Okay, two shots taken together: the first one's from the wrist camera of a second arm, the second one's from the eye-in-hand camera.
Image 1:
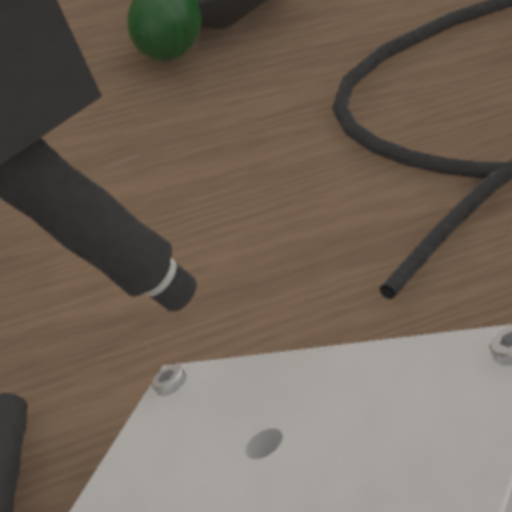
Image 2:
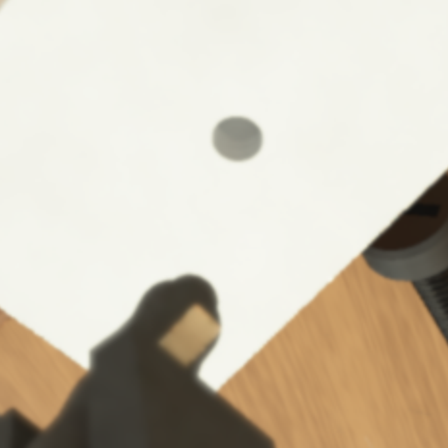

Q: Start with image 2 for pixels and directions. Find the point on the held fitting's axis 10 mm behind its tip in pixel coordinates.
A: [168, 336]
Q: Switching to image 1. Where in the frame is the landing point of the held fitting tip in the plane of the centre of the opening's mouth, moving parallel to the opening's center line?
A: [284, 447]
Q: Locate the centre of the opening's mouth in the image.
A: [263, 443]
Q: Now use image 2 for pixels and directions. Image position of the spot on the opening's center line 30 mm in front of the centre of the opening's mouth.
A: [224, 284]
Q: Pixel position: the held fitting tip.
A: [192, 299]
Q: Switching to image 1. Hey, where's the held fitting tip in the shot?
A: [182, 294]
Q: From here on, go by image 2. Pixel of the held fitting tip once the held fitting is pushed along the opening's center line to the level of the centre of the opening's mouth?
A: [210, 157]
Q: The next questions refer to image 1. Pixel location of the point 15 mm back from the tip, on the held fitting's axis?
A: [96, 227]
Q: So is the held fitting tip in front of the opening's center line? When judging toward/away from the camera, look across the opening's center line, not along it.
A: yes
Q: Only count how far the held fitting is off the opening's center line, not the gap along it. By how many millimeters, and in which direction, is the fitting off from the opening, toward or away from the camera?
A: 3.5 mm toward the camera
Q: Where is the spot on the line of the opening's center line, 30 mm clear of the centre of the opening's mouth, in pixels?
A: [157, 288]
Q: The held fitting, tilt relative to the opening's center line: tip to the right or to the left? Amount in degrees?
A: right, 16°
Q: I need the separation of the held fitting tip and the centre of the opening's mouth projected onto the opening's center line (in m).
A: 0.0290 m
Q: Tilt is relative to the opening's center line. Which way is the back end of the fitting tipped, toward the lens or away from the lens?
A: Toward the lens
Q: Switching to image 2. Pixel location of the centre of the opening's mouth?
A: [237, 139]
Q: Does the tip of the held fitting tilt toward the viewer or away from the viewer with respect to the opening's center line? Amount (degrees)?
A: away, 14°
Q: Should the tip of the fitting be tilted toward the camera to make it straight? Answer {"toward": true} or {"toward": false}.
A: {"toward": true}
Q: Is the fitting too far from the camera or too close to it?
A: Too far from the camera, by 2.9 mm.
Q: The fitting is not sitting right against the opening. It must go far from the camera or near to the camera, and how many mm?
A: Near to the camera, by 2.9 mm.
